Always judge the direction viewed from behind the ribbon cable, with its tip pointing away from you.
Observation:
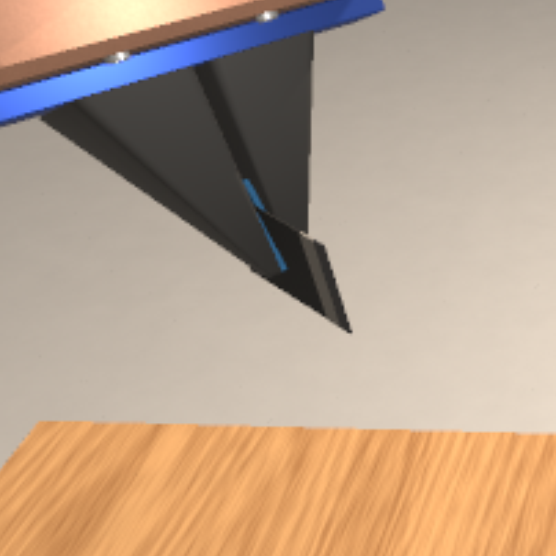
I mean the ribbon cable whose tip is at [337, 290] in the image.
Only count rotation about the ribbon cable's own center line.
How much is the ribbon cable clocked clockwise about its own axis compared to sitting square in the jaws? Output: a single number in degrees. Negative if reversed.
-1
